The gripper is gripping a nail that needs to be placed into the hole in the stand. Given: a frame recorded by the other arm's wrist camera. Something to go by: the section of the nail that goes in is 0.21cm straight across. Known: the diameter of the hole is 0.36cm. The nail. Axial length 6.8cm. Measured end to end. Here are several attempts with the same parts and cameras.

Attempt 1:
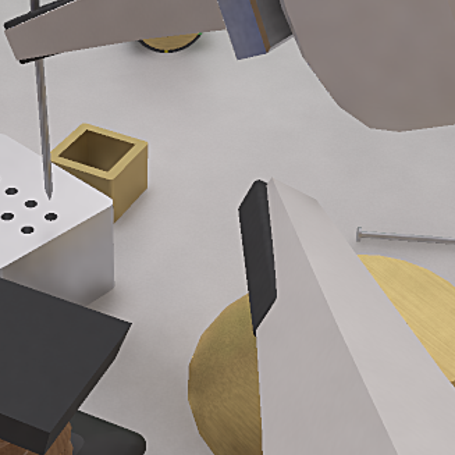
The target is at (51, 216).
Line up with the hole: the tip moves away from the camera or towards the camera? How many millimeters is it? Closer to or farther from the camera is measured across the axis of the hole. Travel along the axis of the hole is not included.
0 mm
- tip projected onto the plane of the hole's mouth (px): (51, 216)
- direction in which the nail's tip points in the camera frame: [-0.04, 0.71, 0.70]

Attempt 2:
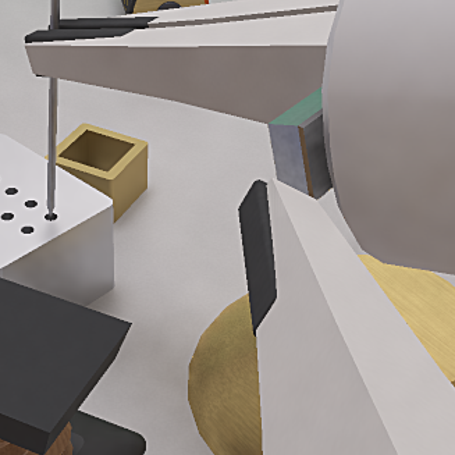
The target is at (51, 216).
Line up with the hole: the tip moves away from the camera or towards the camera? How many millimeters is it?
1 mm away
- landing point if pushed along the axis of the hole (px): (50, 219)
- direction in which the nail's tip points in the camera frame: [-0.11, 0.78, 0.61]

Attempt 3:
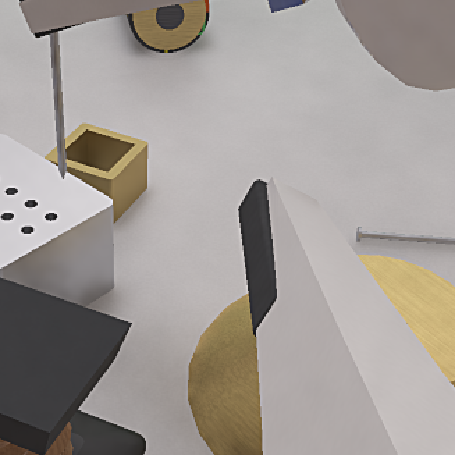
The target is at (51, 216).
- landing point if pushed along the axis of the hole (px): (65, 216)
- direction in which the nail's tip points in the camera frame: [-0.04, 0.71, 0.70]
